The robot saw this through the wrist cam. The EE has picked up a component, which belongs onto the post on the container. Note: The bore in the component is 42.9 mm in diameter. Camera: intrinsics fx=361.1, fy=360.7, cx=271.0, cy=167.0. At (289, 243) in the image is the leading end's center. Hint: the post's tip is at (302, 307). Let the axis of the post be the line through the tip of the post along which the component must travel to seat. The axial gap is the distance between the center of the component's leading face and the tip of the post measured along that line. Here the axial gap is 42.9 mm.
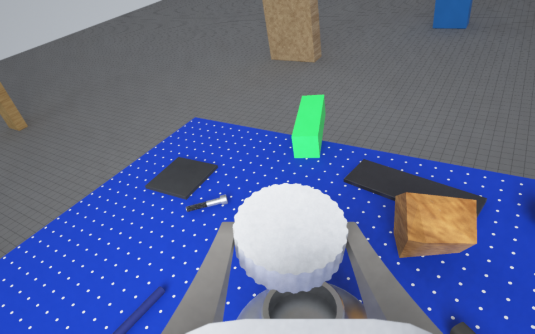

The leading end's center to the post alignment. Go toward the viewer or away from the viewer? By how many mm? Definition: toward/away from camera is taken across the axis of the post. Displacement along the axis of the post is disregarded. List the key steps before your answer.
Leading end at (289, 243), post at (302, 307)
Gap along the axis ≈ 42.9 mm
Pushed straight on, it lands at (294, 306)
Its miss has a component of 1.1 px away from the viewer
Scale that way ≈ 1.74 px/mm
Offset = 1.1 / 1.74 = 0.6 mm
Answer: toward, 0.6 mm

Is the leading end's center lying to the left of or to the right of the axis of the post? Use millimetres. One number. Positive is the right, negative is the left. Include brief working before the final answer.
Leading end at (289, 243), post at (302, 307)
Gap along the axis ≈ 42.9 mm
Pushed straight on, it lands at (294, 306)
Its miss has a component of 7.5 px to the left
Scale that way ≈ 2.03 px/mm
Offset = 7.5 / 2.03 = 3.7 mm
Answer: -3.7

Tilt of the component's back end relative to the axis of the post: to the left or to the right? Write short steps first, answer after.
Leading end at (289, 243)
10 mm back along its center line: (290, 228)
If it were straight, that would be at (287, 225)
The difference has a component of 2.1 px to the right
At about 2.41 px/mm, that's 2.1 / 2.41 = 0.9 mm
Its back end leans asin(0.9 / 10) = 5° that way, so its leading end points to the left
Answer: right

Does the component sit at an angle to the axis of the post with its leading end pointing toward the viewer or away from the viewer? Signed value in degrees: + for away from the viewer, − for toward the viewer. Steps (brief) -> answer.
If it were straight, the component would be seen about 46° from end-on
It's seen about 36° from end-on
Its back end leans 46 - 36 = 10° toward the viewer, so its leading end points away from the viewer
Answer: 10

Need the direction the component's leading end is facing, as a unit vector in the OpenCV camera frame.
[0.00, 0.74, 0.68]

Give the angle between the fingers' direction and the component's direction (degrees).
67 deg

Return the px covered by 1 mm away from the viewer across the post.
1.8

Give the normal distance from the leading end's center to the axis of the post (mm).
3.8 mm
